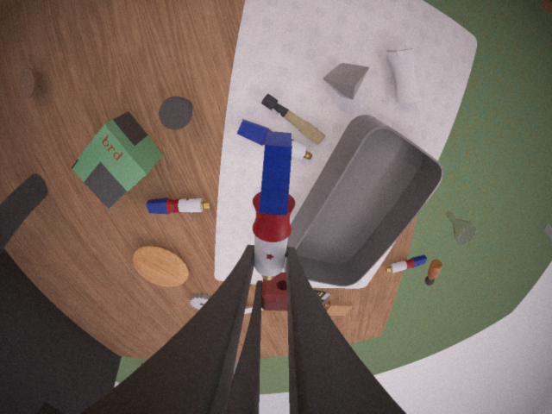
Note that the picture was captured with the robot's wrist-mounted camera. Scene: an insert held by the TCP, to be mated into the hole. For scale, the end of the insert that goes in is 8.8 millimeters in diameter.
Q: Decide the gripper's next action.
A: Tilt the insert's rear end 7° further from the camera, pivoting on its tip. Shift the insert 10.0 mm to the right and 10.8 mm further from the camera. Then guide it straight in.
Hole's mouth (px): [283, 285]
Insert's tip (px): [268, 275]
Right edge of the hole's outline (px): [289, 285]
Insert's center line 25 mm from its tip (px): [270, 247]
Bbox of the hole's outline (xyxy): [276, 280, 289, 290]
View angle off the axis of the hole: 41°
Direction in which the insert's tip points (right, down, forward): [-0.06, 0.78, 0.62]
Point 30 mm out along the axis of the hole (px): [286, 252]
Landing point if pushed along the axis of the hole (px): [267, 295]
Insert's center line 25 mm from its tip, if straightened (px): [269, 243]
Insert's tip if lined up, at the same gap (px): [285, 264]
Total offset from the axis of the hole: 14.7 mm
